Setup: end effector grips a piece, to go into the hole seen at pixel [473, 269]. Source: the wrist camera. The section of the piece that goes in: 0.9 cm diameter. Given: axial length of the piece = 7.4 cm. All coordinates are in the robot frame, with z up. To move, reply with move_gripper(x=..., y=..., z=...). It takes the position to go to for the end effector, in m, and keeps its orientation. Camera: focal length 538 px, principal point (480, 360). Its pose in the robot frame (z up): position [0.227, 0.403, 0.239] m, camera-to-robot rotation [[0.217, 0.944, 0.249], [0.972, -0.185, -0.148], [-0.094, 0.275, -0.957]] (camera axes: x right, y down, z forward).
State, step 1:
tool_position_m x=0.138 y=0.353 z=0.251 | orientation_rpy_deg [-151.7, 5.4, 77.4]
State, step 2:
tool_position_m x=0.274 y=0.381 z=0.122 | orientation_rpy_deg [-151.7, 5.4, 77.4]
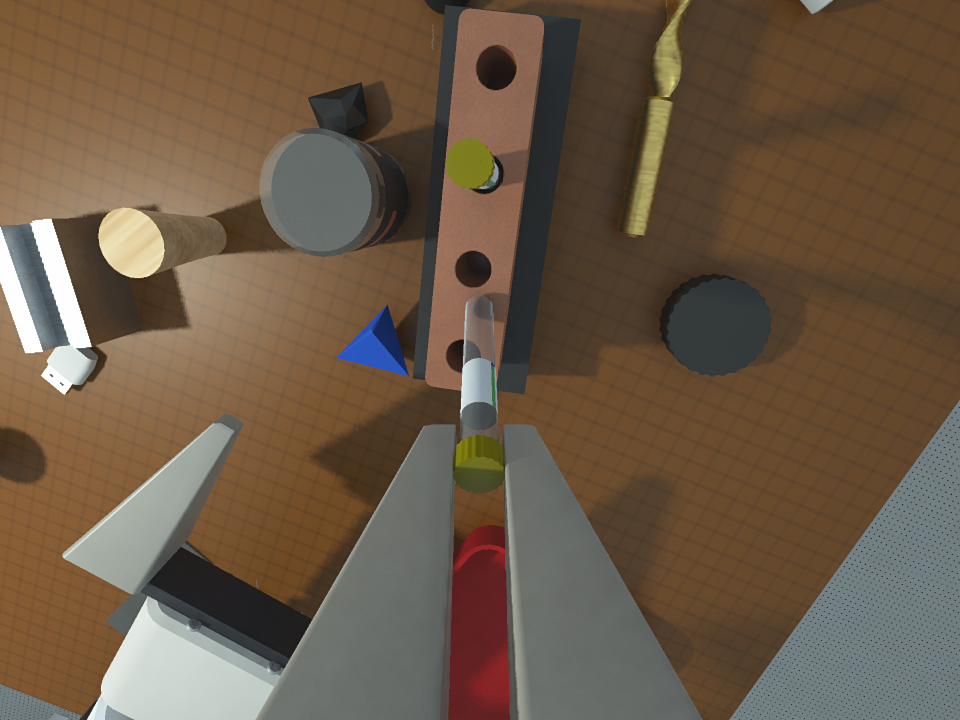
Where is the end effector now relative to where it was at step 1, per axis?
x=0.136 y=0.028 z=-0.129
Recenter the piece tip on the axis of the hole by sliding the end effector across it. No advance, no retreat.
move_gripper(x=0.262, y=0.382, z=0.122)
